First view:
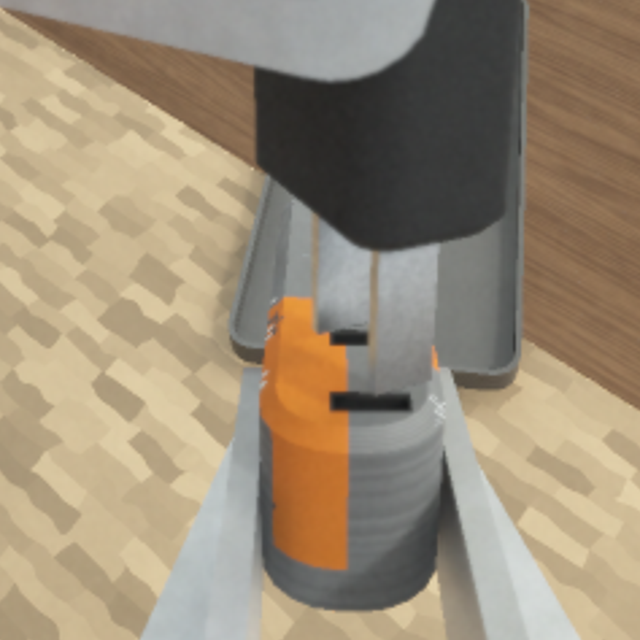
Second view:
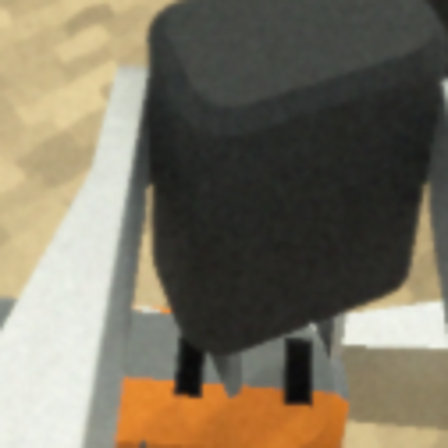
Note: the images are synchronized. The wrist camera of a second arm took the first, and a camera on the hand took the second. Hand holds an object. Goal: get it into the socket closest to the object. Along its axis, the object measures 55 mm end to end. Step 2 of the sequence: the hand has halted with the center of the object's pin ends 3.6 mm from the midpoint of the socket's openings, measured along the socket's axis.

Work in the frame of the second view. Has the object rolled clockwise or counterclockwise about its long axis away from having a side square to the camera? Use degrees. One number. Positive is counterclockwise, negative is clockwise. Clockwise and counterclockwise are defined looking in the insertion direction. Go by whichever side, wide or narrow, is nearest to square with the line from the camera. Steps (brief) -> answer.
Across its leading end, its midline runs from [217, 375] to [329, 332]
Square to the camera, that would run from [213, 347] to [335, 359]
So it's rolled about 28° counterclockwise
Answer: 28

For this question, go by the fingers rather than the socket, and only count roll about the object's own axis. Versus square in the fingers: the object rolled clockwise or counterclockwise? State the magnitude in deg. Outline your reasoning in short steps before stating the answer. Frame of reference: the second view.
Across its leading end, its midline runs from [217, 375] to [329, 332]
Square in the fingers, that would run from [213, 351] to [335, 356]
So it's rolled about 24° counterclockwise
Answer: Counterclockwise, 24 degrees

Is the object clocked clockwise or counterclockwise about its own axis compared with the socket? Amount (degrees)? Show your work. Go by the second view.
Across its leading end, its midline runs from [217, 375] to [329, 332]
Matched to the socket, that would run from [213, 349] to [335, 358]
So it's rolled about 26° counterclockwise
Answer: Counterclockwise, 26 degrees

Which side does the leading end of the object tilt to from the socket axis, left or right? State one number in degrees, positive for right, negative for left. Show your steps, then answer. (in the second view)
Leading end at [274, 353]
50 mm back along its center line: [296, 63]
If it were straight, that would be at [296, 63]
The difference has a component of 0.0 px right
At about 10.7 px/mm, that's 0.0 / 10.7 = 0.0 mm
Its back end leans asin(0.0 / 50) = 0° that way
Answer: 0
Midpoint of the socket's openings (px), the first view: [368, 368]
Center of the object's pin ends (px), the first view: [368, 356]
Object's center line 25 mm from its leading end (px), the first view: [374, 123]
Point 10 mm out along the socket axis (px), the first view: [370, 284]
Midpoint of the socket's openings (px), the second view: [244, 367]
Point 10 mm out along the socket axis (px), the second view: [246, 319]
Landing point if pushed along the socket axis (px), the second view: [273, 370]
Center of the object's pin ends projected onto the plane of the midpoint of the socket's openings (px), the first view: [368, 386]
